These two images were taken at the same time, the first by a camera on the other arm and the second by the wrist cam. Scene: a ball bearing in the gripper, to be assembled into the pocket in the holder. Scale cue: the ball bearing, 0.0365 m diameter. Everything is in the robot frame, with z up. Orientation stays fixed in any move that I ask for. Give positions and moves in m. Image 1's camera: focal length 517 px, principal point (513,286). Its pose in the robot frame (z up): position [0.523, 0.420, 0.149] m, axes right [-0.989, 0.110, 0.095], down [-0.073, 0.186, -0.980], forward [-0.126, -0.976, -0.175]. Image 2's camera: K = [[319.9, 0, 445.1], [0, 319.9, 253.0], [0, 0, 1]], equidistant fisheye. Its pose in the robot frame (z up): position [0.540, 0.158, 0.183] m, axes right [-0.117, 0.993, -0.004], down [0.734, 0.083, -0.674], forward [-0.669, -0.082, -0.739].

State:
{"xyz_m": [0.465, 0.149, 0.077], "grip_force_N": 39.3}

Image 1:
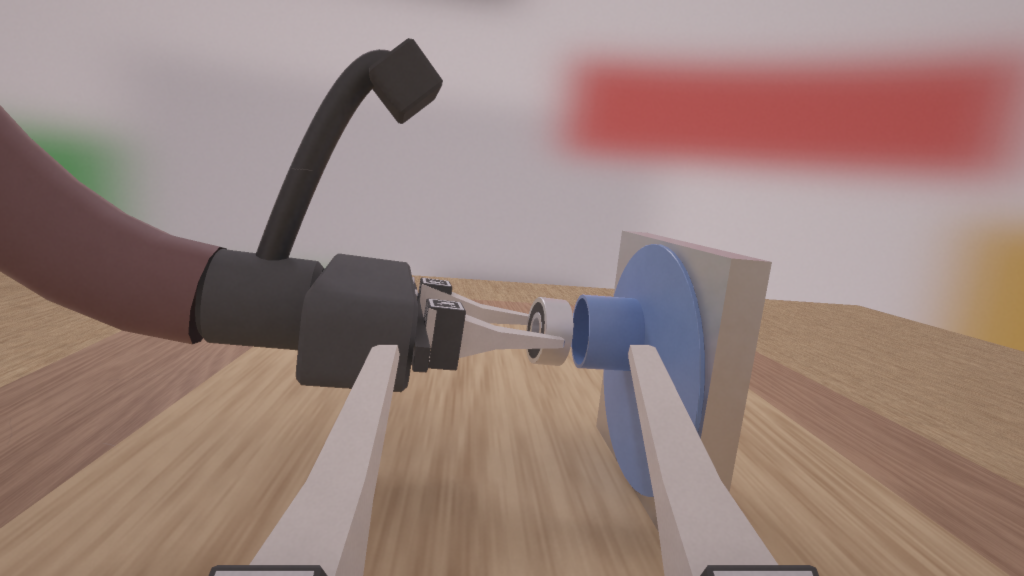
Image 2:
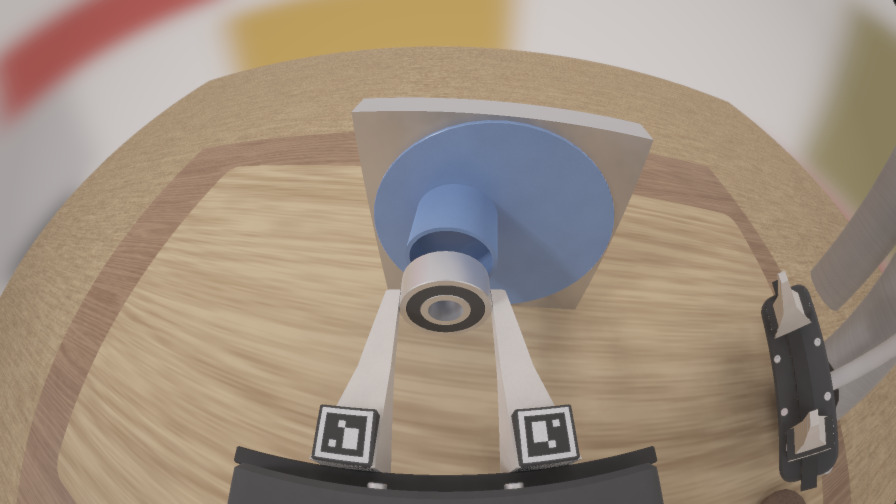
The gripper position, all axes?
[0.465, 0.149, 0.077]

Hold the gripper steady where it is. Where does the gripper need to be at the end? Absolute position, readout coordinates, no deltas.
[0.465, 0.149, 0.077]

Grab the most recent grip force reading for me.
39.3 N

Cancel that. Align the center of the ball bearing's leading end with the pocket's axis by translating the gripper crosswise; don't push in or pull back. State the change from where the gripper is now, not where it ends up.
[0.000, 0.001, 0.002]
